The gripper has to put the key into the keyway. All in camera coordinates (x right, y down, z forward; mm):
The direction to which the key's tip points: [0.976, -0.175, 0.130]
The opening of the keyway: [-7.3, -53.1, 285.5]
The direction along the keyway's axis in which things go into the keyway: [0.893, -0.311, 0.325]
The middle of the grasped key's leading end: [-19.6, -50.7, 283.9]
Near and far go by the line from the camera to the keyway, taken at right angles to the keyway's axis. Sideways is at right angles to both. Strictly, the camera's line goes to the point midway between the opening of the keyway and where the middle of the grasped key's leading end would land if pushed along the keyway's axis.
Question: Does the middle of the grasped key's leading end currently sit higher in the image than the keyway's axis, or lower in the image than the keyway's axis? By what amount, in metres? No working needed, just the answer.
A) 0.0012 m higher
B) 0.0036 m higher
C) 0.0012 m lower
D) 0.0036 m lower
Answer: A
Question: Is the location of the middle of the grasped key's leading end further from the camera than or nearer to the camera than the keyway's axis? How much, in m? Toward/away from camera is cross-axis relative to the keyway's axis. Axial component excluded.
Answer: further, 0.0028 m
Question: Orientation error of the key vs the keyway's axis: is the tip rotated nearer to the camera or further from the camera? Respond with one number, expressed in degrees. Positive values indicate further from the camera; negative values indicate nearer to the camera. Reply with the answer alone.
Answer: -13
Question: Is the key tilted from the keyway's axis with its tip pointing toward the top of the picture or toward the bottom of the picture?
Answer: down
